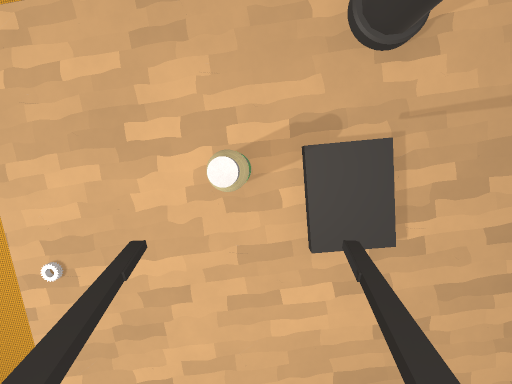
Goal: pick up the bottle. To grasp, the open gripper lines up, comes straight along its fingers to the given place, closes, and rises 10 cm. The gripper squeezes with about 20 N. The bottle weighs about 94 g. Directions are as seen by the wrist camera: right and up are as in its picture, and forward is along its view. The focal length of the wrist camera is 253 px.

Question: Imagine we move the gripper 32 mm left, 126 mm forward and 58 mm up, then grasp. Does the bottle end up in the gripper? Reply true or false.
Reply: true
